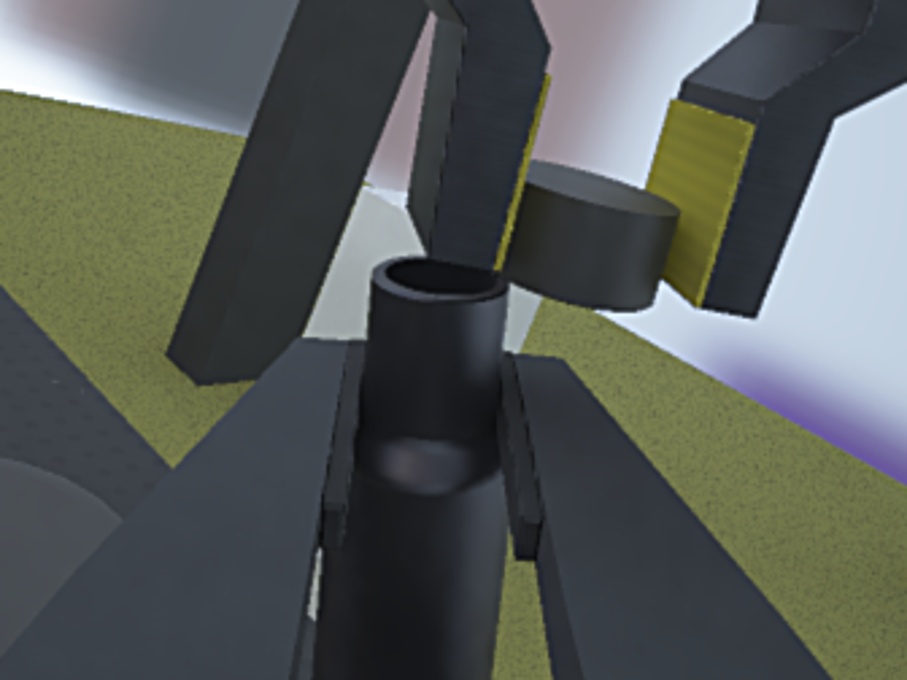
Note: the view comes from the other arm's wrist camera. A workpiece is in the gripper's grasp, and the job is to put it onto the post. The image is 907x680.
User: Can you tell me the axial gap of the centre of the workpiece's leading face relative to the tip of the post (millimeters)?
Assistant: 2 mm

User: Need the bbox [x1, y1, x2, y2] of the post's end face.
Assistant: [371, 254, 510, 300]

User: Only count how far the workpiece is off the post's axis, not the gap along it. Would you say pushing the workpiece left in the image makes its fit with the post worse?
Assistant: No

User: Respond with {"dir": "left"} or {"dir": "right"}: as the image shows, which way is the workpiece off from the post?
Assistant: {"dir": "right"}

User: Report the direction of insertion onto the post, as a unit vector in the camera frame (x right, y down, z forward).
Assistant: [-0.10, 0.98, 0.16]

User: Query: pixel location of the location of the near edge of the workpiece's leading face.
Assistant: [566, 304]

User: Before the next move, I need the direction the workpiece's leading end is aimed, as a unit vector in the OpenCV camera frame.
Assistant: [-0.24, 0.96, 0.14]

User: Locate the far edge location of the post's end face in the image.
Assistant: [447, 255]

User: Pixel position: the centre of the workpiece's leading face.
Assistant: [561, 274]

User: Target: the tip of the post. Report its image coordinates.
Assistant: [441, 275]
